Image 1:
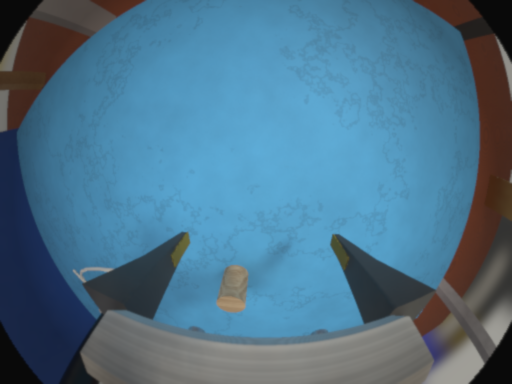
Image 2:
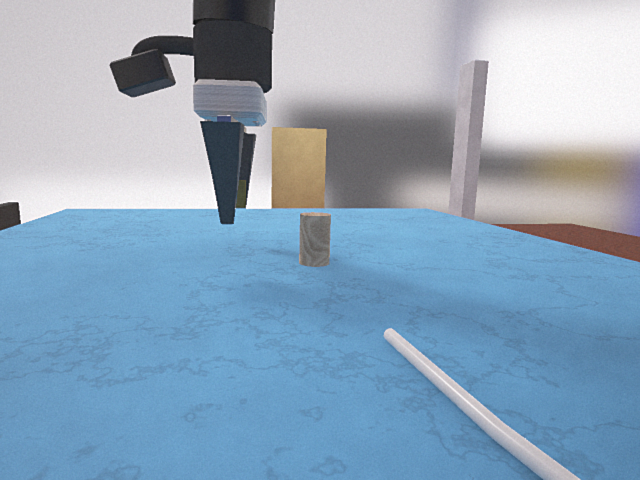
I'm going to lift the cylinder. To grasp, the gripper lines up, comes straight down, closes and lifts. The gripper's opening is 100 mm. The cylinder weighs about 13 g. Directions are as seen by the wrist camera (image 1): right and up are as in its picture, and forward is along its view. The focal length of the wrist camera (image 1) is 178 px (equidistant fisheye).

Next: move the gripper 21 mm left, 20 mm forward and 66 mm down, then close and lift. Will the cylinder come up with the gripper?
Yes

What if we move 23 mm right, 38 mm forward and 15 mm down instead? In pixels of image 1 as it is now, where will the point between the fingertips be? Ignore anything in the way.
[284, 245]

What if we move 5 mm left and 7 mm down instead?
[253, 250]

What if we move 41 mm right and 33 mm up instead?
[320, 191]

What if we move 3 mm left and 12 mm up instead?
[255, 222]
